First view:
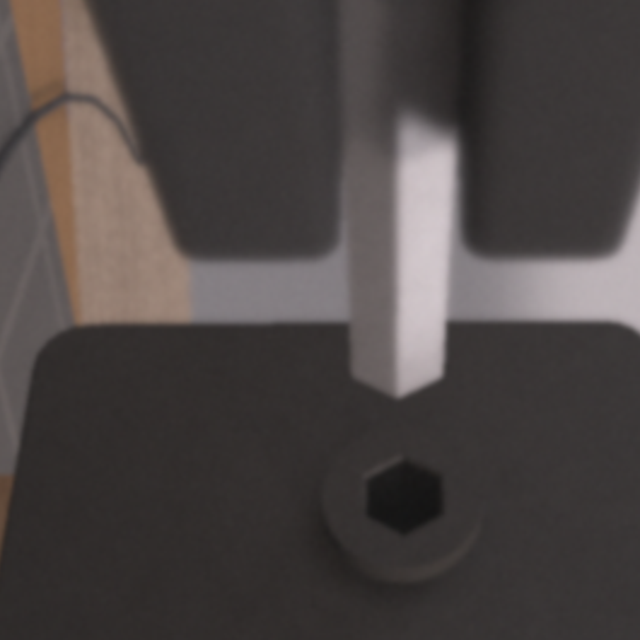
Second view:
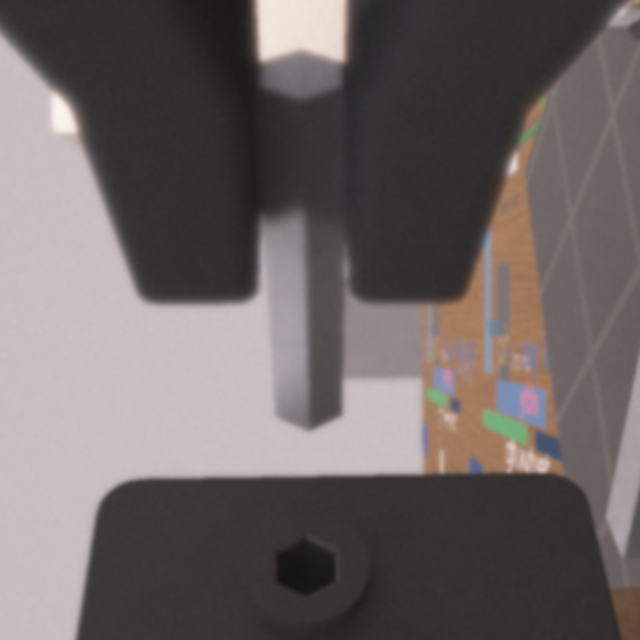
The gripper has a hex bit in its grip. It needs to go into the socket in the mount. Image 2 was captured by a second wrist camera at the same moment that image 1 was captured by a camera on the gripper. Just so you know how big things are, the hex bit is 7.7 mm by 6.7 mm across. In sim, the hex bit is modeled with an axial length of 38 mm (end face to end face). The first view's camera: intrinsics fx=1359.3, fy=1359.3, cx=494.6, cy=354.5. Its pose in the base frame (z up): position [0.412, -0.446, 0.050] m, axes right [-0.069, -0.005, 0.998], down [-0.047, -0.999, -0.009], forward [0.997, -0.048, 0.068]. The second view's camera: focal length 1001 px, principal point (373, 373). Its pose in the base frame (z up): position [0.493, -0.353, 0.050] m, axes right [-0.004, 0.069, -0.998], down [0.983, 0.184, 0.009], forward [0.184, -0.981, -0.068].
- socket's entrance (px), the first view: (403, 495)
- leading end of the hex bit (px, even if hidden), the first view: (396, 358)
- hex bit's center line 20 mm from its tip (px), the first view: (398, 178)
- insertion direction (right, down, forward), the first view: [-0.05, 0.57, 0.82]
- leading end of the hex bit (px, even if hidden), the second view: (308, 404)
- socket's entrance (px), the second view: (306, 565)
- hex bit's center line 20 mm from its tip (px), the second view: (305, 255)
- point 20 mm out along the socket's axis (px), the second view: (305, 463)
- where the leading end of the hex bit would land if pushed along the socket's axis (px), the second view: (309, 546)
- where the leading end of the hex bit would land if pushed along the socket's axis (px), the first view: (399, 520)
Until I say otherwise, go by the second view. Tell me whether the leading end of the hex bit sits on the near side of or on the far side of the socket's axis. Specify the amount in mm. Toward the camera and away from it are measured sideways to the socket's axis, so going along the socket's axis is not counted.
2.6 mm to the far side
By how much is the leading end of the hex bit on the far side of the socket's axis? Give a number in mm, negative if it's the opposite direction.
2.6
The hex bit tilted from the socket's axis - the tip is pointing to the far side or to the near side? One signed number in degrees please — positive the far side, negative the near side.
1
